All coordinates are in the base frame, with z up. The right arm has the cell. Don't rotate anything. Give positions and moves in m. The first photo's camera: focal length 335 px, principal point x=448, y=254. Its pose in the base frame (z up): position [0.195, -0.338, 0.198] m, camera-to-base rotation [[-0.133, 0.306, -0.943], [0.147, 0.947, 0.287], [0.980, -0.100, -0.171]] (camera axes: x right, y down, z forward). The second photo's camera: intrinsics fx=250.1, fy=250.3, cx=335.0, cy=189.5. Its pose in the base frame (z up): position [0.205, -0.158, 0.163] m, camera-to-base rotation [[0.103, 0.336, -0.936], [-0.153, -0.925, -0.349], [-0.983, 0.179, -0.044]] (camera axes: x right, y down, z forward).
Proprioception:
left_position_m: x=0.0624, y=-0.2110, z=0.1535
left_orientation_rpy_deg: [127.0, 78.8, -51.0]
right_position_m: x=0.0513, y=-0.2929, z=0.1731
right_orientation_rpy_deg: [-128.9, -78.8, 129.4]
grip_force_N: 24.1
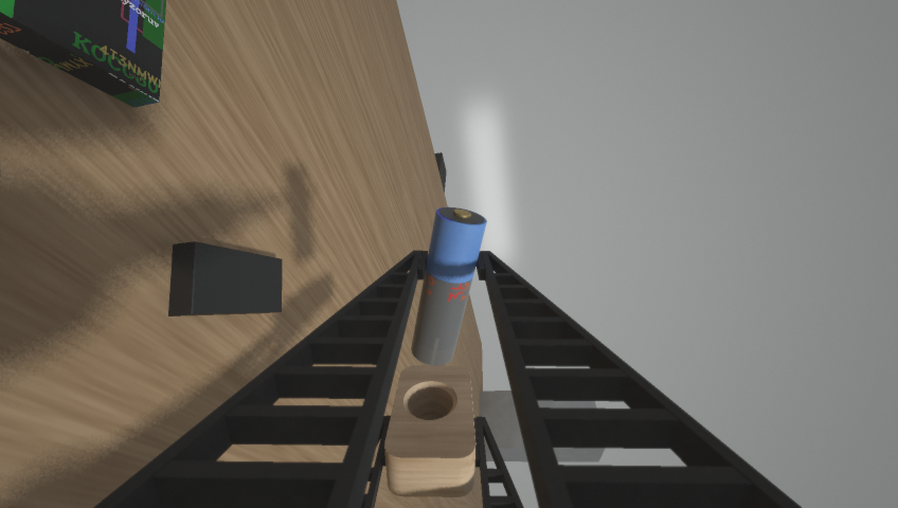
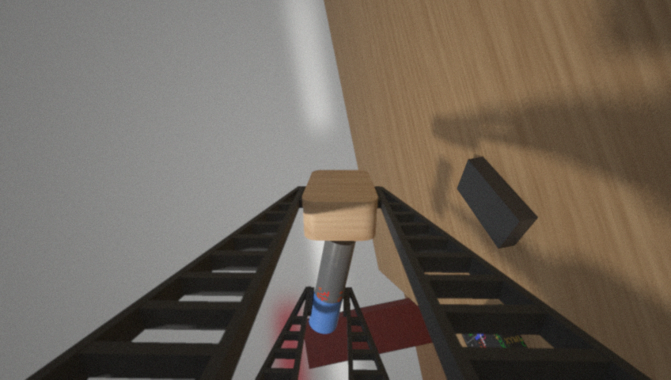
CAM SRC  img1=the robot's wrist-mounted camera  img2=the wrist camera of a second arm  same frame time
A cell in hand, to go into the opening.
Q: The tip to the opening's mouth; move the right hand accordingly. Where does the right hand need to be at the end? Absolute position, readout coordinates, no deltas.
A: x=0.0592, y=-0.2713, z=0.1701
